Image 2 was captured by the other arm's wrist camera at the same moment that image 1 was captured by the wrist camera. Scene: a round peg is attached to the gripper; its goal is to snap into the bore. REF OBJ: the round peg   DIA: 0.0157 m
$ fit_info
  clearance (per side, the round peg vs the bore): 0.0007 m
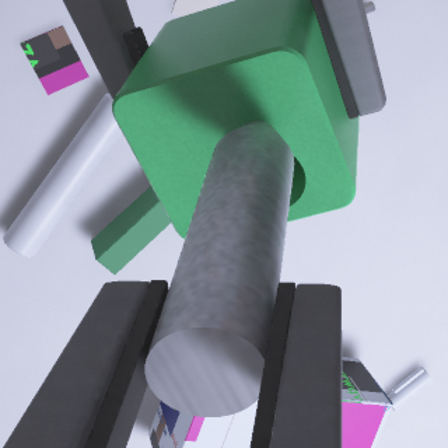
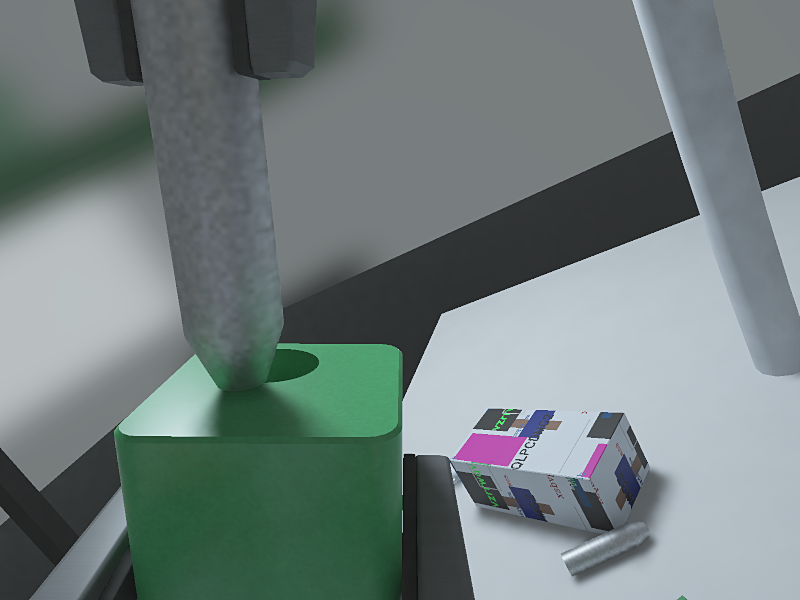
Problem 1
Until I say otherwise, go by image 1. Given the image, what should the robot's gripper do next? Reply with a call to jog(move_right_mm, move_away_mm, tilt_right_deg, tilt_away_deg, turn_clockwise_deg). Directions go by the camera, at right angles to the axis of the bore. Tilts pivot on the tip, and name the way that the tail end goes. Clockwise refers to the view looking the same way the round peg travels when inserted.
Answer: jog(3.4, 10.0, -2, 2, 0)
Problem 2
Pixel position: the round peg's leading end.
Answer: (258, 138)
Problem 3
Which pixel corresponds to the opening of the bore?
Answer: (265, 179)
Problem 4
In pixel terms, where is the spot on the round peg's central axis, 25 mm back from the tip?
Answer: (243, 209)
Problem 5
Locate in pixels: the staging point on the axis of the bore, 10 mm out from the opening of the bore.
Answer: (258, 207)
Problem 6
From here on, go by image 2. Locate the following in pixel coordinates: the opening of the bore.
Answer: (273, 364)
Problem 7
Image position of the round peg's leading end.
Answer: (242, 380)
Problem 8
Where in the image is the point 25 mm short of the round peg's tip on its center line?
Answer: (222, 233)
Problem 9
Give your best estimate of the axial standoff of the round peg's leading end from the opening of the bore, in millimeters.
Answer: 1
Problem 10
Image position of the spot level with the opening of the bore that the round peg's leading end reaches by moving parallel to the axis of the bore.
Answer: (242, 386)
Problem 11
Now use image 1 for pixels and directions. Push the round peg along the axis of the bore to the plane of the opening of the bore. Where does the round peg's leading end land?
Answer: (259, 136)
